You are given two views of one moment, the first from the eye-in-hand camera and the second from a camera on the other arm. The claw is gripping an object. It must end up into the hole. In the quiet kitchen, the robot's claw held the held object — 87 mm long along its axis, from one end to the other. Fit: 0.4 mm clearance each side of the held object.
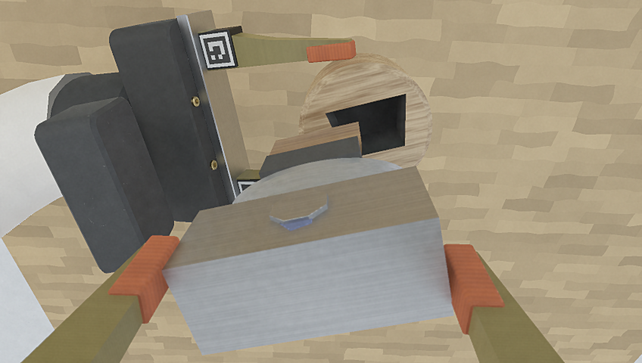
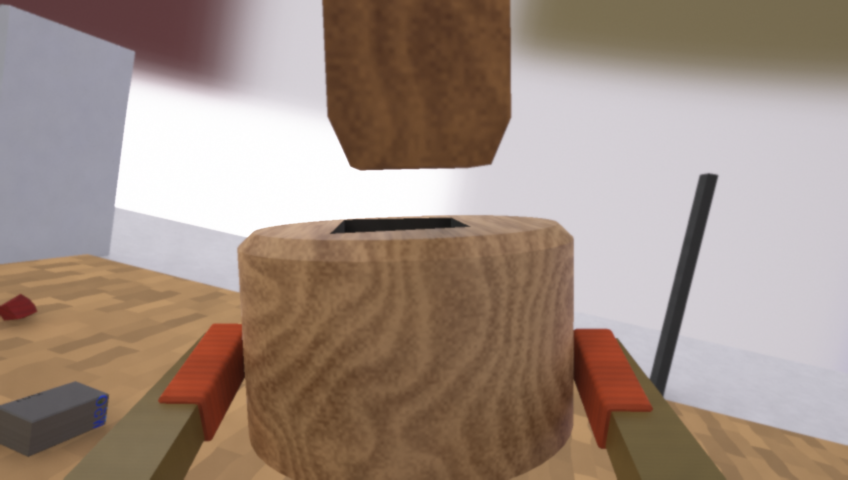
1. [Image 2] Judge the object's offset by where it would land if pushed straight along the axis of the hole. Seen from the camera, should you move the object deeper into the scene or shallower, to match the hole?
Deeper

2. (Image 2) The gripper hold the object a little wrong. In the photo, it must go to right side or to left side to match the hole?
Left side
